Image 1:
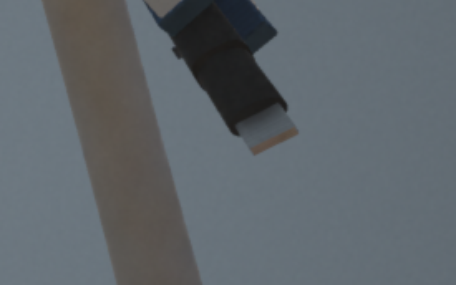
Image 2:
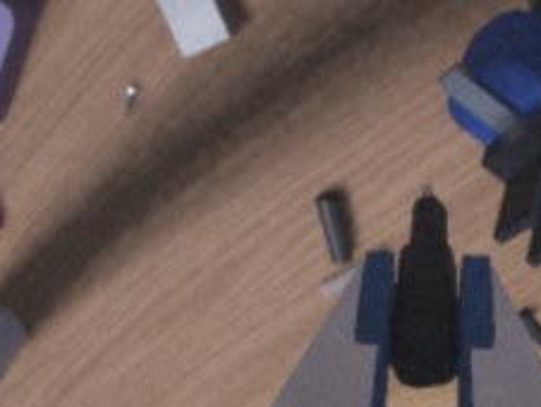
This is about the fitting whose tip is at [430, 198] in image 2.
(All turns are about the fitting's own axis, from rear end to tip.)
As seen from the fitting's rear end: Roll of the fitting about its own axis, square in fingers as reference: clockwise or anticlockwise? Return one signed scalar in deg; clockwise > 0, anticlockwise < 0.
-15

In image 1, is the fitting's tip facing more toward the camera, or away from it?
toward

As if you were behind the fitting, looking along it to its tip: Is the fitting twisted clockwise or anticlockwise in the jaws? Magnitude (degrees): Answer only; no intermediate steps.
anticlockwise, 15°

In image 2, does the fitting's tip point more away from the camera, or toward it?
away
